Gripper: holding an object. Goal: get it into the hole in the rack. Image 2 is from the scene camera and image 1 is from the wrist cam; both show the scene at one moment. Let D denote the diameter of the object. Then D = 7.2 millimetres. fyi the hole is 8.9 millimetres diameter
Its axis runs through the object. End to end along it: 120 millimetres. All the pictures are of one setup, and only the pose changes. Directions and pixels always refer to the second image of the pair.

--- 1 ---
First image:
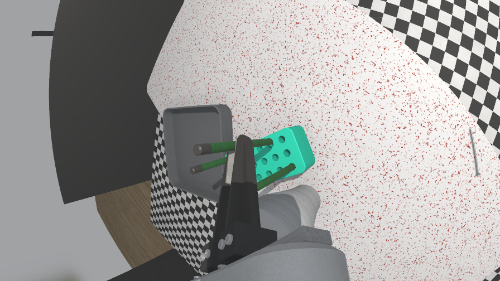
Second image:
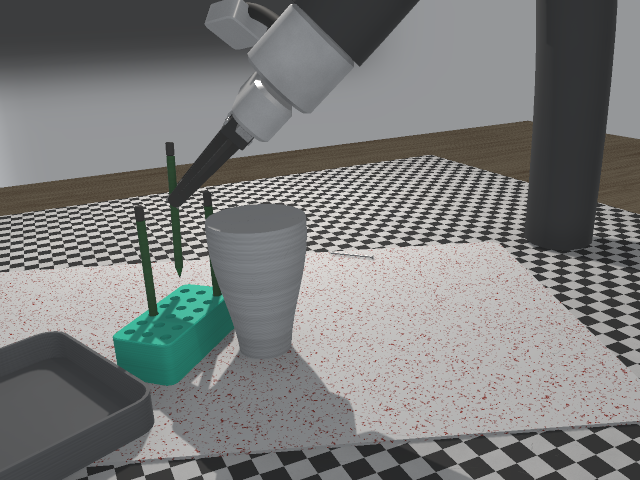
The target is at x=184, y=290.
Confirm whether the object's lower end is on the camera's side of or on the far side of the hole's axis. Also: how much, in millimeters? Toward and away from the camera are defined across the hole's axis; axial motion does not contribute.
camera's side, 2 mm

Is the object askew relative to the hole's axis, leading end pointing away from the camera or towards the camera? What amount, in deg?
towards, 9°

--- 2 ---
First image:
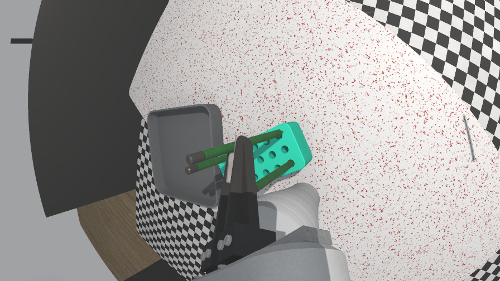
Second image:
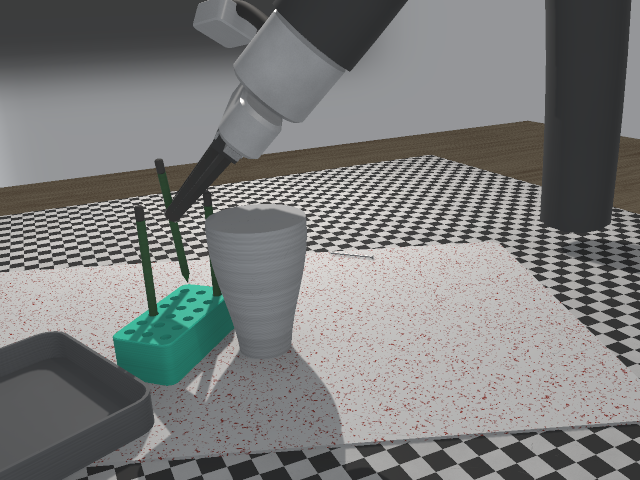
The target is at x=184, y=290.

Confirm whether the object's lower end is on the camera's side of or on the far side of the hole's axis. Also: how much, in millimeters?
far side, 8 mm

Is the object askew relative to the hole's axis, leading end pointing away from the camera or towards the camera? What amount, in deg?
away, 8°

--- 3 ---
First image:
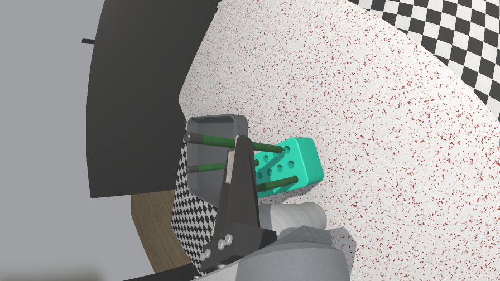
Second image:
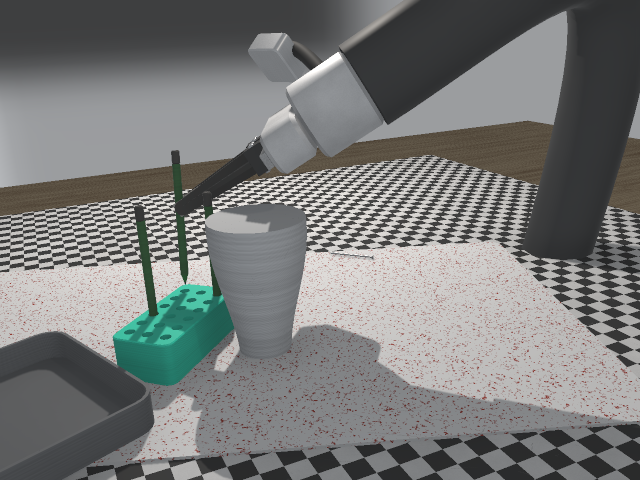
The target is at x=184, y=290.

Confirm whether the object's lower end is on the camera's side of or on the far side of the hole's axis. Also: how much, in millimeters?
far side, 1 mm

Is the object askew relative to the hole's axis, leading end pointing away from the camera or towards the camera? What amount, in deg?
towards, 10°

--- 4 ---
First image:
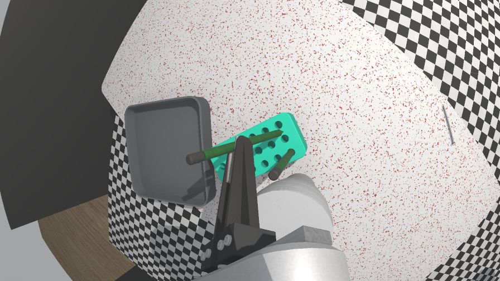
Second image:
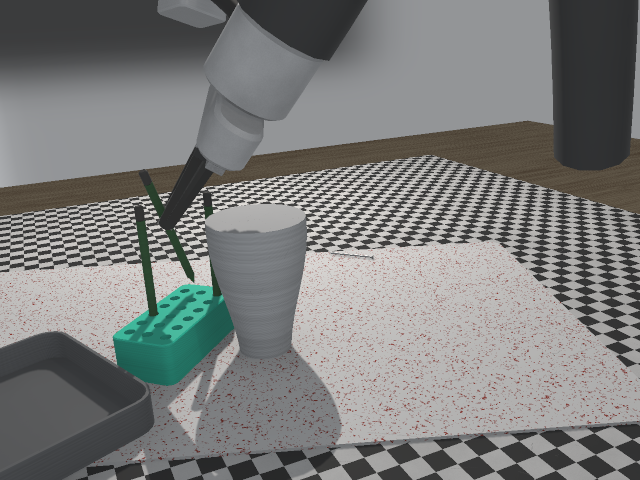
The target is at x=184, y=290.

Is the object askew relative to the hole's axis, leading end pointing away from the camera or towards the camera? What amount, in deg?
away, 15°

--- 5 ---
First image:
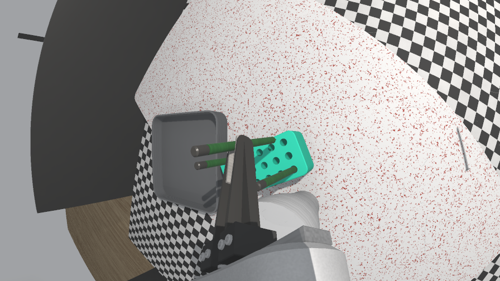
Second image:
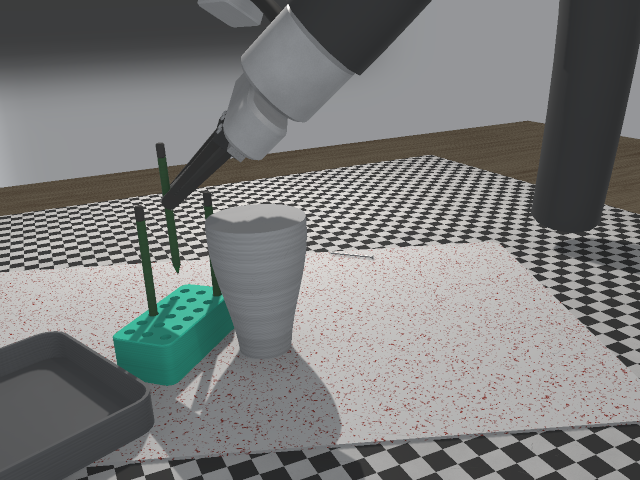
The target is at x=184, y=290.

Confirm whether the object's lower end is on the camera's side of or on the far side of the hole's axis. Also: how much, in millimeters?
far side, 1 mm

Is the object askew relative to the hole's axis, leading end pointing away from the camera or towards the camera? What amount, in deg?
away, 4°

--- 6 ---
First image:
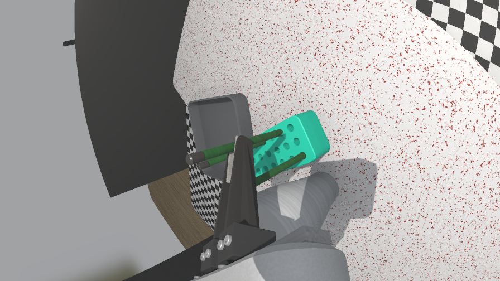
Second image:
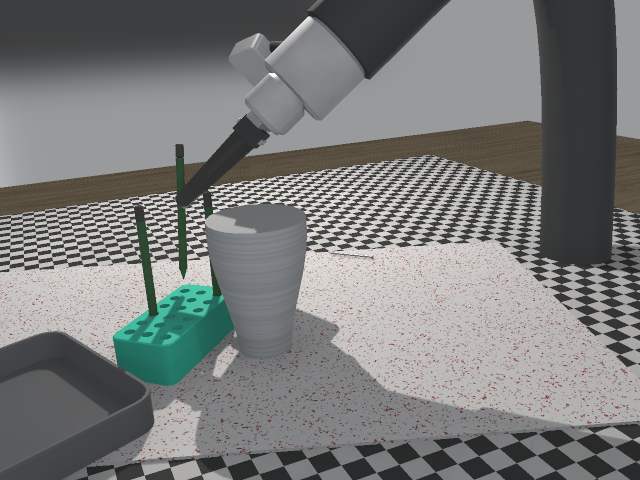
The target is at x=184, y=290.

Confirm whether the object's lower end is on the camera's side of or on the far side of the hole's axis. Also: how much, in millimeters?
camera's side, 1 mm

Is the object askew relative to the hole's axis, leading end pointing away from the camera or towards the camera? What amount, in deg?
towards, 10°
